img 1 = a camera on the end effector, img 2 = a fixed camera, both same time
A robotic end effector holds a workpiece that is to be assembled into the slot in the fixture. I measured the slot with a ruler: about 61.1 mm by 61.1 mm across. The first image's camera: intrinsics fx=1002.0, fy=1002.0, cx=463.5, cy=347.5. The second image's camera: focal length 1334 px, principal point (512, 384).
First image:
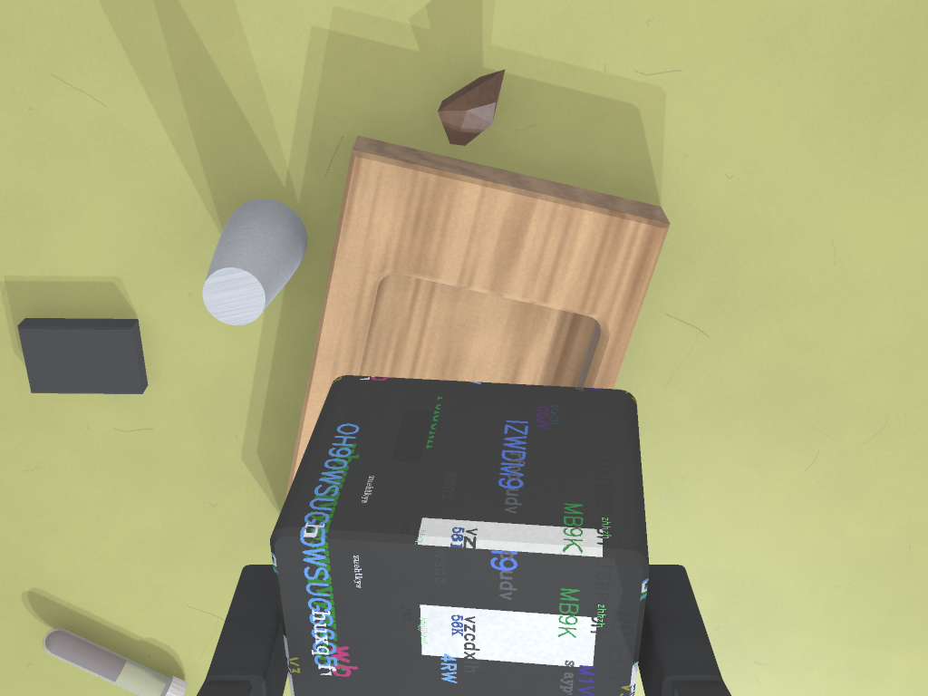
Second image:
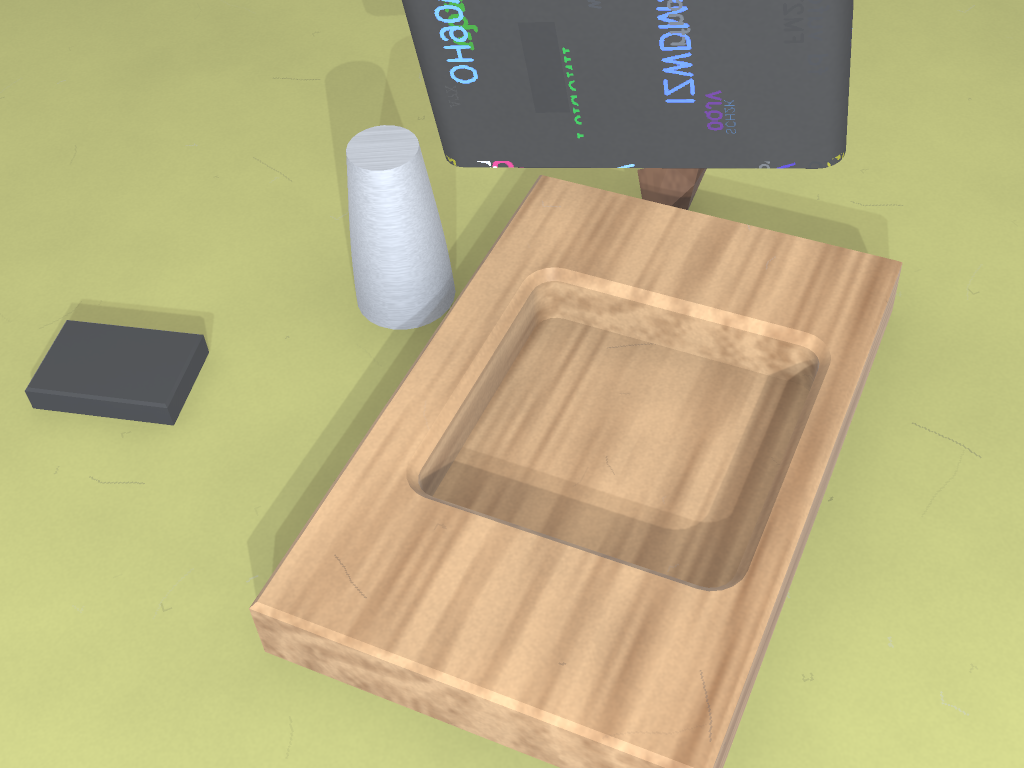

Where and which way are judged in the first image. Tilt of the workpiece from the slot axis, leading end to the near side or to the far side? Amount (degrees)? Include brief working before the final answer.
Leading end at (481, 499)
30 mm back along its center line: (466, 607)
If it were straight, that would be at (482, 596)
The difference has a component of 11.8 px to the far side
At about 4.42 px/mm, that's 11.8 / 4.42 = 2.7 mm
Its tail end leans asin(2.7 / 30) = 5° that way, so its leading end points to the near side
Answer: 5 degrees to the near side
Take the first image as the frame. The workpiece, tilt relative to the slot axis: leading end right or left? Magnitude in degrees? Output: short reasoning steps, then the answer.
Leading end at (481, 499)
30 mm back along its center line: (466, 607)
If it were straight, that would be at (482, 596)
The difference has a component of 16.1 px left
At about 5.6 px/mm, that's 16.1 / 5.6 = 2.9 mm
Its tail end leans asin(2.9 / 30) = 6° that way, so its leading end points right
Answer: 6 degrees right
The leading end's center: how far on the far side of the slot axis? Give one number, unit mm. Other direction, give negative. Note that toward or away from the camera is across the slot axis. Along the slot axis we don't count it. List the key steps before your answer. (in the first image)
The first image: leading end at (481, 499), slot at (468, 397)
The second image: leading end at (659, 42), slot at (624, 411)
Let g be the gap along the axis, d the offset away from the first image's camera, and s the offset to the right in the first image
s ≈ 3.2 mm
In the first image it looks 20.9 mm out along the axis: 0.48 g + 0.88 d - 0.01 s = 20.9
In the second image it looks 58.1 mm out along the axis: 0.66 g - 0.75 d - 0.1 s = 58.1
Solving: g = 71.3 mm, d = -15.1 mm
Answer: -15.1
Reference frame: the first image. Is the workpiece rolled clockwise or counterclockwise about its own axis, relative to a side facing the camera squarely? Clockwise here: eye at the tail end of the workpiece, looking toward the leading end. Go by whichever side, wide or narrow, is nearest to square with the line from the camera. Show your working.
Across its leading end, its midline runs from (345, 491) to (621, 508)
Square to the camera, that would run from (345, 480) to (619, 519)
So it's rolled about 6° counterclockwise
Answer: Counterclockwise
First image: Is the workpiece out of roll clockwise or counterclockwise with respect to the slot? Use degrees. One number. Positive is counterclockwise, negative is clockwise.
13
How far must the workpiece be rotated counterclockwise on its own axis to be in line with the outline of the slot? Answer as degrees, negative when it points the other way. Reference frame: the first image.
-13
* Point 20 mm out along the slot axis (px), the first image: (467, 434)
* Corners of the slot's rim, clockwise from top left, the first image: (380, 272), (606, 323), (545, 508), (339, 466)
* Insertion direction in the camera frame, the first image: [0.01, -0.44, 0.90]
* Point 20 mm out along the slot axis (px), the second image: (624, 337)
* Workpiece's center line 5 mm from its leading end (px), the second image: (656, 16)
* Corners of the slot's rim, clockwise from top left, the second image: (541, 269), (826, 345), (727, 588), (407, 482)
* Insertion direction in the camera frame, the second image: [0.06, 0.67, 0.74]
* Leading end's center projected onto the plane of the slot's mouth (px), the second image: (650, 355)
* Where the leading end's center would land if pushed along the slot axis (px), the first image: (479, 347)
